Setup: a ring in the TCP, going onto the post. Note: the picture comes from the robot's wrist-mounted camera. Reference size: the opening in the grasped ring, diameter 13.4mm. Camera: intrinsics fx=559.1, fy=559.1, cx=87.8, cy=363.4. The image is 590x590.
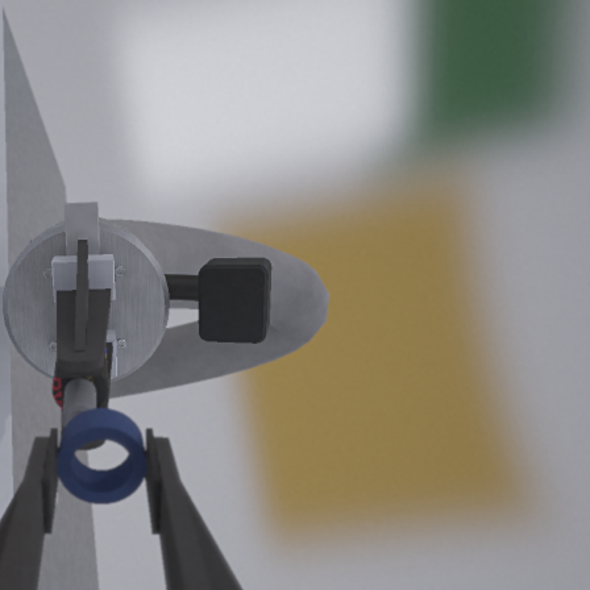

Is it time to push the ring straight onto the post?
No. Move the ring 5.5 mm left. Then push it straight on.

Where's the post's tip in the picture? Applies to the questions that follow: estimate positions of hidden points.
[79, 422]

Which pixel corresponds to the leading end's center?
[101, 445]

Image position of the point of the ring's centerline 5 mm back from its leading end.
[101, 456]

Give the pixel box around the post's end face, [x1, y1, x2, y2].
[65, 411, 92, 434]

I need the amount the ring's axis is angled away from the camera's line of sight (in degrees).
30.1

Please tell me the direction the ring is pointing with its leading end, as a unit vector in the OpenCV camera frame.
[0.02, -0.37, 0.93]

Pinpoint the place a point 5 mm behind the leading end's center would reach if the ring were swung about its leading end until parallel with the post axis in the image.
[102, 456]

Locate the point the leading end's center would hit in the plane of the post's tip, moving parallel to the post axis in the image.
[100, 420]

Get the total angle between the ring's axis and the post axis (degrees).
1.1
